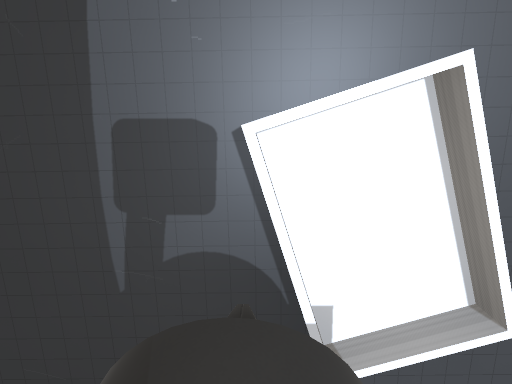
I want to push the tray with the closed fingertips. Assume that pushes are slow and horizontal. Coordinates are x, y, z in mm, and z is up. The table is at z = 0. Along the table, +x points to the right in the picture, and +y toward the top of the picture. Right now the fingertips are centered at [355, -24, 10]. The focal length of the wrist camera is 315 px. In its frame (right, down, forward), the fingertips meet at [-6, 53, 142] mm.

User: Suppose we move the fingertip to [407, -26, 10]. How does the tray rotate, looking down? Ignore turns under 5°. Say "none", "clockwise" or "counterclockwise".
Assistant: counterclockwise

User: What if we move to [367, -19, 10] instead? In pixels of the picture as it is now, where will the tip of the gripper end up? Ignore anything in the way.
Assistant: [270, 299]
